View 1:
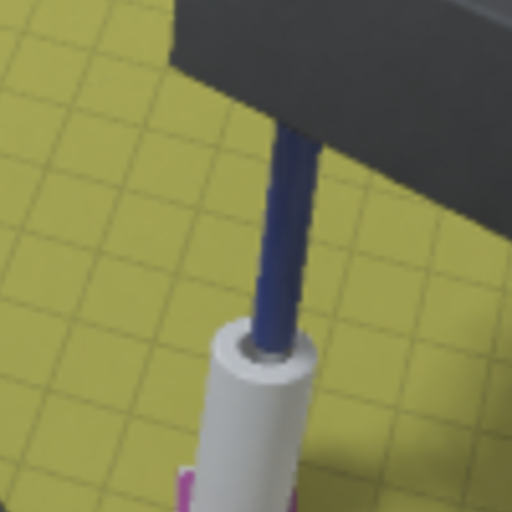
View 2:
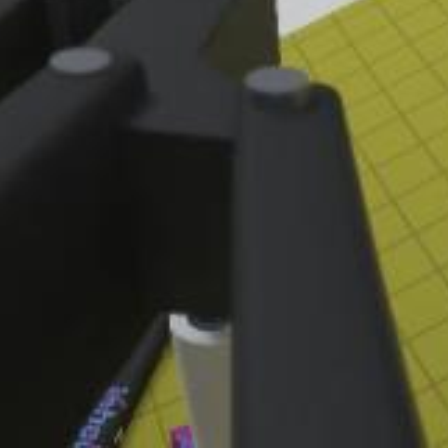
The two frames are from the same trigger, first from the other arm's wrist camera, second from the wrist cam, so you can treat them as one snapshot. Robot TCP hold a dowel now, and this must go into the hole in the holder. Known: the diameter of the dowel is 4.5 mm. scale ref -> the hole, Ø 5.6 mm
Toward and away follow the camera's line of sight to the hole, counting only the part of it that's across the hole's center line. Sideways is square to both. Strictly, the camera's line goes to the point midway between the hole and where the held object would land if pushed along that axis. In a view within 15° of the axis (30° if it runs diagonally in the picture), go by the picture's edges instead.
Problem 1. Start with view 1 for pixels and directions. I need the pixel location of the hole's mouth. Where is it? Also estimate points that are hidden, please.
(265, 346)
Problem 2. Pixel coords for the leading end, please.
(271, 348)
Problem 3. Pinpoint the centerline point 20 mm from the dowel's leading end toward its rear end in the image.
(292, 185)
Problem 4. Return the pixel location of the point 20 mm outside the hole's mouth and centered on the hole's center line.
(291, 180)
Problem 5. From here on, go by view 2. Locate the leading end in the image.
(207, 319)
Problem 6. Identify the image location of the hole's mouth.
(209, 317)
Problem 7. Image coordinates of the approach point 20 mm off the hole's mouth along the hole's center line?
(190, 190)
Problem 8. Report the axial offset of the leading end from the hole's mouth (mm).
0.2 mm
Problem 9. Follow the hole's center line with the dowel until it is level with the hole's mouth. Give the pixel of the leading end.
(208, 320)
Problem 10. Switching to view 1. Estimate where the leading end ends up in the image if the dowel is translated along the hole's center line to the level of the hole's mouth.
(271, 349)
